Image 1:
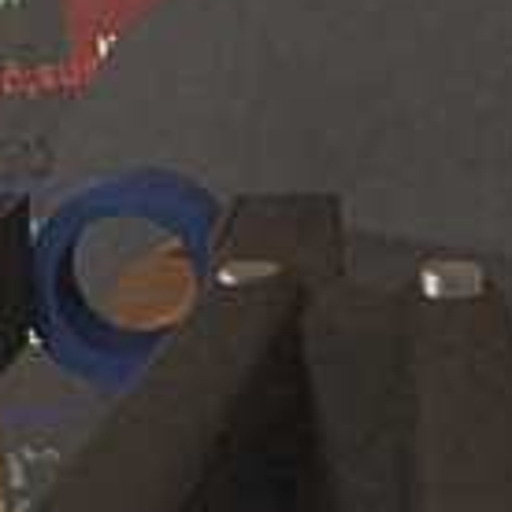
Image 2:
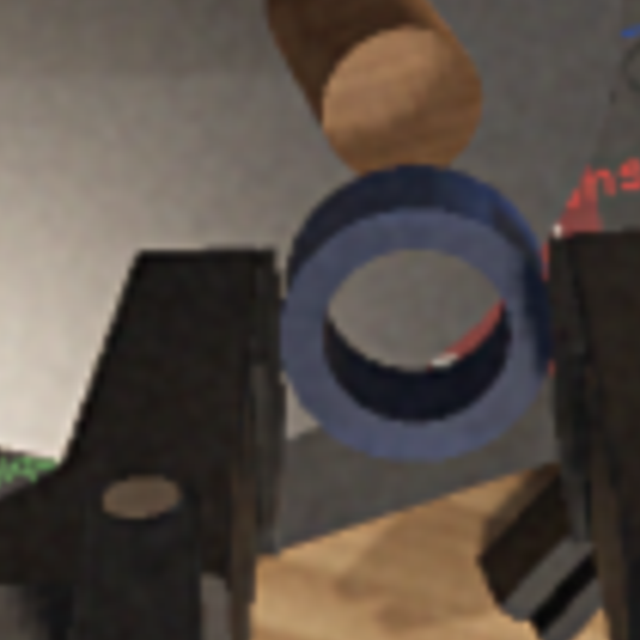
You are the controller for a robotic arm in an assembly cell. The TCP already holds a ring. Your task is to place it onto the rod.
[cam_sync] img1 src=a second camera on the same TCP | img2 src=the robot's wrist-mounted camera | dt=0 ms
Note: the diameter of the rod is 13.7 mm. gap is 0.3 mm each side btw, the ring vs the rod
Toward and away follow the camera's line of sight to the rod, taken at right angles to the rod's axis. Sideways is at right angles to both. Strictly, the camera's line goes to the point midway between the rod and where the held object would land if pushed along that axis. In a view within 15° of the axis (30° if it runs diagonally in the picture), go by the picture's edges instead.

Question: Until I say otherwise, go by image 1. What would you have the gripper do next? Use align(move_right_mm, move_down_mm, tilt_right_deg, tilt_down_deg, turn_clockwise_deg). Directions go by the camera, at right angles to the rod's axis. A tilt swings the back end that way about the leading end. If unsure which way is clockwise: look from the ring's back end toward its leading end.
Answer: align(-2.8, 9.3, -13, -1, 0)
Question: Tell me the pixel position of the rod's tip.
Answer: (165, 315)
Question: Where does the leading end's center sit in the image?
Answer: (141, 262)
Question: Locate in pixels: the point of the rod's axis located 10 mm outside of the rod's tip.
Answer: (130, 339)
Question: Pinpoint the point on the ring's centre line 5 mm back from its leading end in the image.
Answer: (132, 275)
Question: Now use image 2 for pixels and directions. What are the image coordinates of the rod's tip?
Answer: (403, 106)
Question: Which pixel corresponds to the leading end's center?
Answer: (414, 285)
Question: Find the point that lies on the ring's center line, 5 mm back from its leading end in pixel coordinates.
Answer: (415, 314)
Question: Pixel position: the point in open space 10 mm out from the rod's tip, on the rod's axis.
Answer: (433, 153)
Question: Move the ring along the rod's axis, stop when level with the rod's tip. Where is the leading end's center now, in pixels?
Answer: (375, 214)
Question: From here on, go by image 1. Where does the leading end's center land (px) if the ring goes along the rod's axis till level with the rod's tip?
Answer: (188, 234)
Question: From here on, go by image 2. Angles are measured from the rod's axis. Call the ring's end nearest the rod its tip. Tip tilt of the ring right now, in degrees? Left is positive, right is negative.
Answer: -11°
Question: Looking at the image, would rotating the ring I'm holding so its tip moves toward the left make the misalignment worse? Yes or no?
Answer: No
